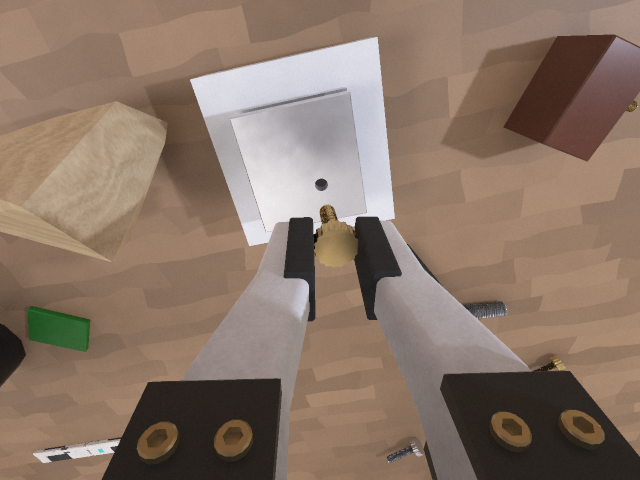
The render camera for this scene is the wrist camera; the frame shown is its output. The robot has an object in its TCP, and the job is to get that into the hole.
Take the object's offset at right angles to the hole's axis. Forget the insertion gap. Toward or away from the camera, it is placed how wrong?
Too much toward the camera
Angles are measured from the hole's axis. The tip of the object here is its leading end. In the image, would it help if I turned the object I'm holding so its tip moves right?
Yes
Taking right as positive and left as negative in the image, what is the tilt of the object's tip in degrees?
-4°
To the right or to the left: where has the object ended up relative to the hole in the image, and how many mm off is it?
To the right, 1 mm
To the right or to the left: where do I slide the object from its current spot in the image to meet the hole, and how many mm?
To the left, 1 mm
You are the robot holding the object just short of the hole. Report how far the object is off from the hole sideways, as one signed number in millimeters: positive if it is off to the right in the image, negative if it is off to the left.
+1 mm
